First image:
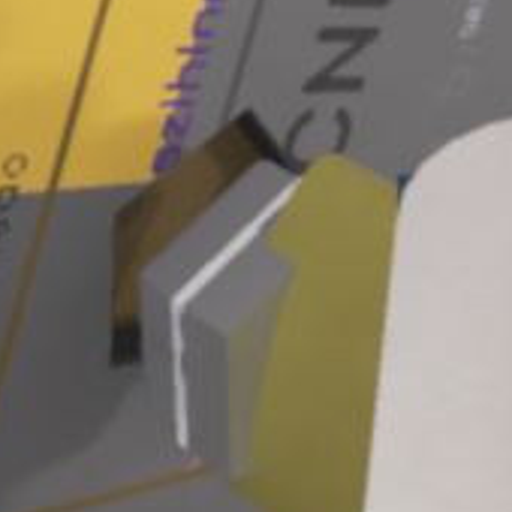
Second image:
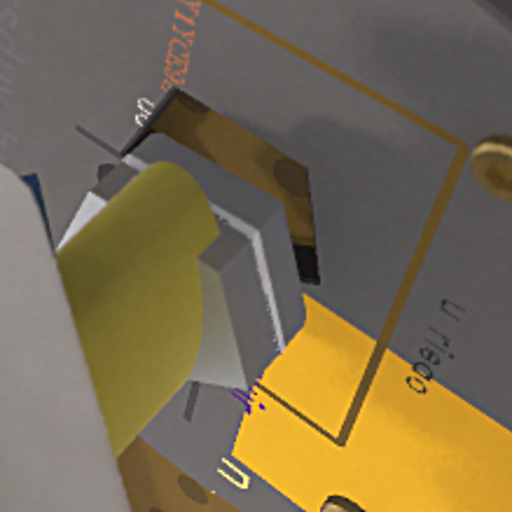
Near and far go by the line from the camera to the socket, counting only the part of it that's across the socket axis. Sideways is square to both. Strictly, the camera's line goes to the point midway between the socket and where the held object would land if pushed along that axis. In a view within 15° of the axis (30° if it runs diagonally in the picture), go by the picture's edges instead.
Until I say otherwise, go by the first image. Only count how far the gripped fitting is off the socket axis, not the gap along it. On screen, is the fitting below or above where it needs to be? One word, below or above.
below
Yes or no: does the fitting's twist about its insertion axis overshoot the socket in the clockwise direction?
No
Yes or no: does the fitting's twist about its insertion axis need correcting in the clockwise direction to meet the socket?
Yes
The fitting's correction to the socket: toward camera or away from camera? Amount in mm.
Away from camera, 1.3 mm.
